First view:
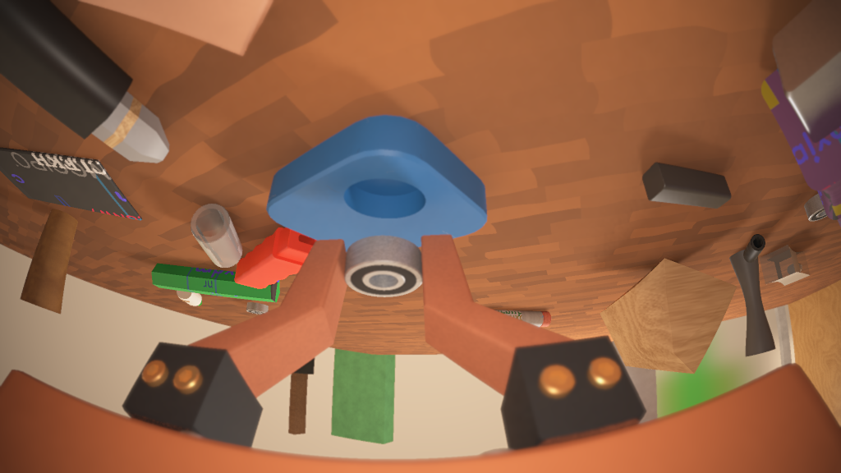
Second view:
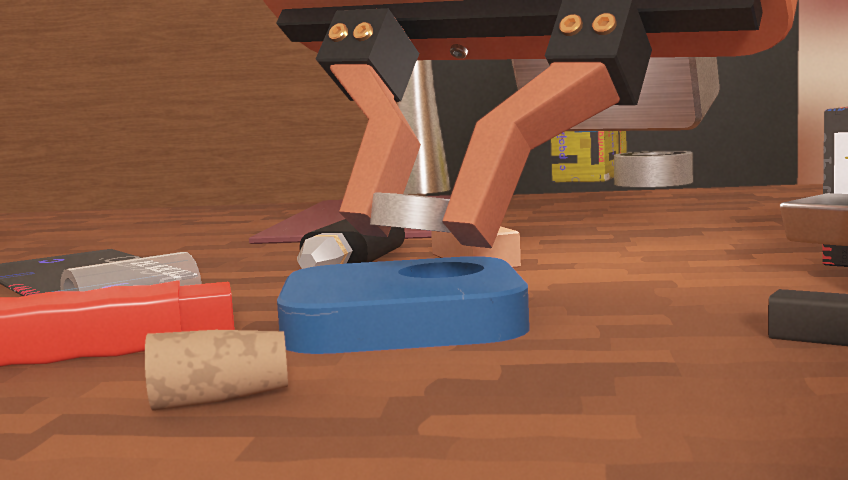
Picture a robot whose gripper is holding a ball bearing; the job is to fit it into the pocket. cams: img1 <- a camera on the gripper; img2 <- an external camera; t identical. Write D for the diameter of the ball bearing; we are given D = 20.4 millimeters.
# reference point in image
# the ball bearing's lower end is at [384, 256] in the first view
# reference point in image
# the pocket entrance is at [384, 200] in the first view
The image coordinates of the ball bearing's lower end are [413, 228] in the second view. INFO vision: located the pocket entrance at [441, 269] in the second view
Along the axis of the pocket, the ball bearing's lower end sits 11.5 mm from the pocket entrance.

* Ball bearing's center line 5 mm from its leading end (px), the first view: [383, 273]
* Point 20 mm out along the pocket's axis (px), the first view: [379, 276]
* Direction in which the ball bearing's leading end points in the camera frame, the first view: [-0.03, -0.82, 0.57]
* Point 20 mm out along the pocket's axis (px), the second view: [437, 187]
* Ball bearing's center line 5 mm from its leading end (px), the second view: [415, 207]
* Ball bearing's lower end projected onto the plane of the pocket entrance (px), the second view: [416, 277]
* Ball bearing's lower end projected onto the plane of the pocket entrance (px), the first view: [386, 218]
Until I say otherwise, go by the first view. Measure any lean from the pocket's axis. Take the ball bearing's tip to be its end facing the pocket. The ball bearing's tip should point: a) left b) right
b
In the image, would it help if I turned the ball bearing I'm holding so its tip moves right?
Yes
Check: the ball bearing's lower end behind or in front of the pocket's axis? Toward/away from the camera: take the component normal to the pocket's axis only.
Behind
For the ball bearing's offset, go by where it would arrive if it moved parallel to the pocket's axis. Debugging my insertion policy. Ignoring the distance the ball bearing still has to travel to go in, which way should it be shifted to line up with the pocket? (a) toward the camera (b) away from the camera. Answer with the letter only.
a
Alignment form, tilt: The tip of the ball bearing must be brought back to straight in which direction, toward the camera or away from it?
The tip must be brought back 12° toward the camera.
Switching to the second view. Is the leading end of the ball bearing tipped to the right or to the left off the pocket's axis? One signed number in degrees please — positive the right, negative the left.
-9
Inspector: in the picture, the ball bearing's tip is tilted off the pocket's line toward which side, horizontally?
Left
